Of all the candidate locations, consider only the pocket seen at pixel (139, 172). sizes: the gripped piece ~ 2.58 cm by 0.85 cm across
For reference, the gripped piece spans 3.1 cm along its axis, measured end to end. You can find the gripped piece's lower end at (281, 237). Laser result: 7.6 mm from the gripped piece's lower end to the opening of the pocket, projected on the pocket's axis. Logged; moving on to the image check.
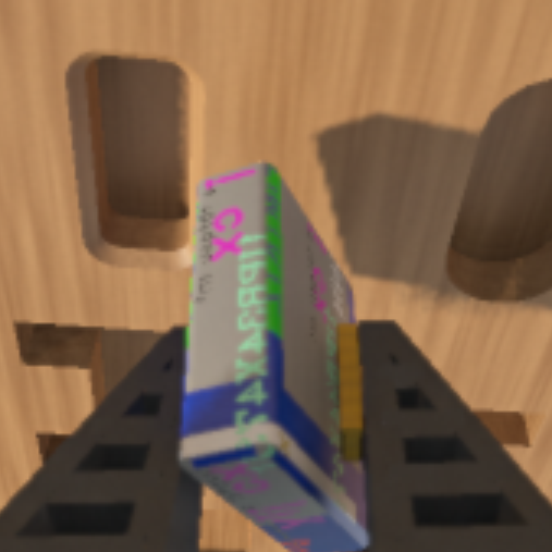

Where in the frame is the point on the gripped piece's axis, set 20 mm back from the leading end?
(283, 401)
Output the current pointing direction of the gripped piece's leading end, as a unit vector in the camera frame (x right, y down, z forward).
[-0.04, -0.77, 0.63]
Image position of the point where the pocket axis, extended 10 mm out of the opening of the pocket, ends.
(125, 232)
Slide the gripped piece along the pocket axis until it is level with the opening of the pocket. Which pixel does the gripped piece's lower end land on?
(283, 192)
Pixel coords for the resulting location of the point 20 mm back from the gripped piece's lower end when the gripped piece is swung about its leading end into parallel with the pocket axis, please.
(274, 385)
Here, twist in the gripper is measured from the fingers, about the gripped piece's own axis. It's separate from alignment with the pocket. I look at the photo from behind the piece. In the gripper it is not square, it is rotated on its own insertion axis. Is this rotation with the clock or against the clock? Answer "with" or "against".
against
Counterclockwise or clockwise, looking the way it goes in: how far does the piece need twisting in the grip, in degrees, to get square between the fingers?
clockwise, 20 degrees
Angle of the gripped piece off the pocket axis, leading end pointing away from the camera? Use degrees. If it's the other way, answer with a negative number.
-8
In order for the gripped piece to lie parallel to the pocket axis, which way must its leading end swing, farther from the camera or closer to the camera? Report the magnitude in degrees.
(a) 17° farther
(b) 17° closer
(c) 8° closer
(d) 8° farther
d
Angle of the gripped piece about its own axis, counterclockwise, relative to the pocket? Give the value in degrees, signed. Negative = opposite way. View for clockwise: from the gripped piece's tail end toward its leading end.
27
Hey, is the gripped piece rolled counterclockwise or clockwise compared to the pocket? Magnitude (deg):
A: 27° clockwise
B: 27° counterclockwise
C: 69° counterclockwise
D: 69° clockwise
B
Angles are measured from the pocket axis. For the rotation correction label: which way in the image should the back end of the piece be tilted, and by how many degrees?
Left, 4°
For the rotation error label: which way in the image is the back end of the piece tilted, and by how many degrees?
Right, 4°
